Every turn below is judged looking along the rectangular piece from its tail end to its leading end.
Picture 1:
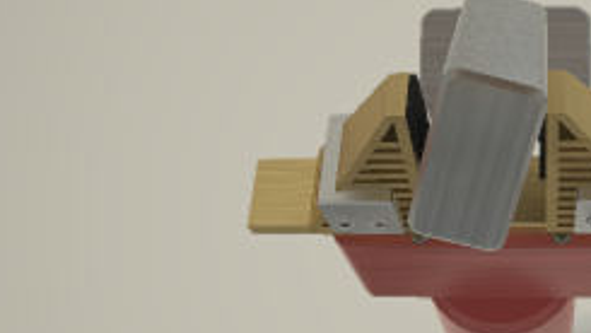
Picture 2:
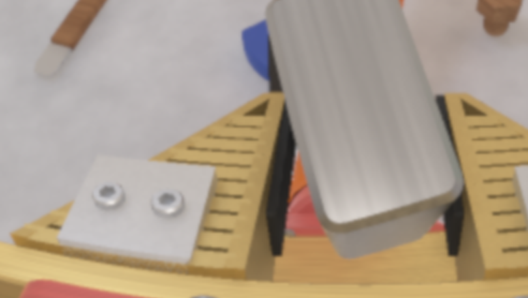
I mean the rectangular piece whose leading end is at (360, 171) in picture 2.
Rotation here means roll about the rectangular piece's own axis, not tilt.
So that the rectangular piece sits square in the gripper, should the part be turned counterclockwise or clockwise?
Clockwise

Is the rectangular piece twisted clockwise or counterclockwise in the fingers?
Counterclockwise
